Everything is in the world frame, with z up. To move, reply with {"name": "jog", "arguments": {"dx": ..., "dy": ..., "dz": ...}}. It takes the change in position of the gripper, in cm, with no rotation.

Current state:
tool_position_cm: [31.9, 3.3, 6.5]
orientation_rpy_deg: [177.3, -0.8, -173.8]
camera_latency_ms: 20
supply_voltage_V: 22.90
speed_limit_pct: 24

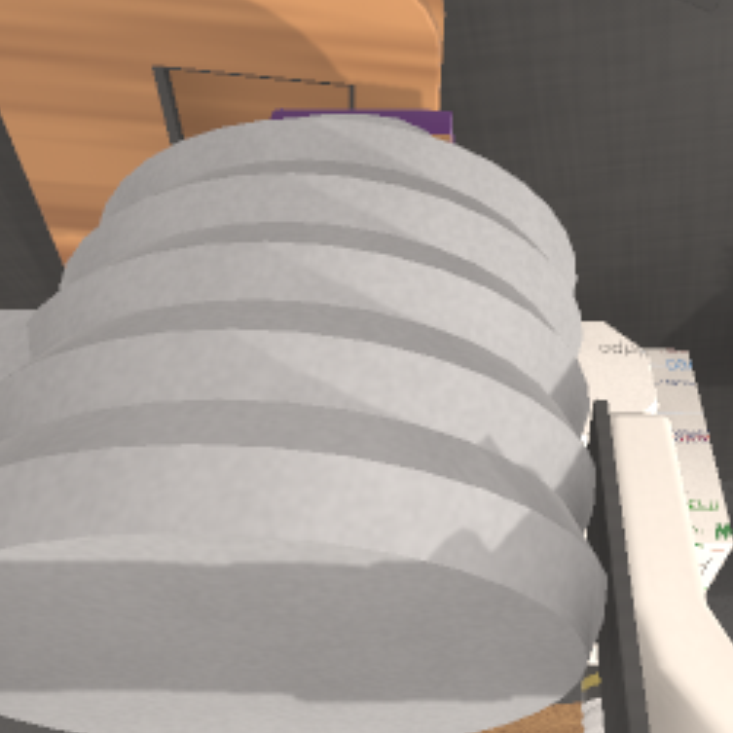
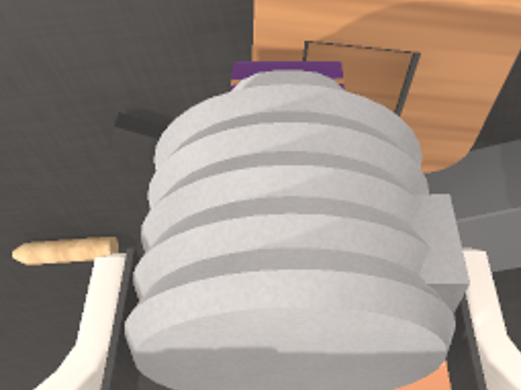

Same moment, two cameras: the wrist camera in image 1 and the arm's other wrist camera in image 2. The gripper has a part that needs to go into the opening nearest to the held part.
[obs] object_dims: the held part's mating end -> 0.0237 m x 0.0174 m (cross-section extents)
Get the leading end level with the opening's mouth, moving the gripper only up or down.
{"name": "jog", "arguments": {"dx": 0.0, "dy": 0.0, "dz": -0.4}}
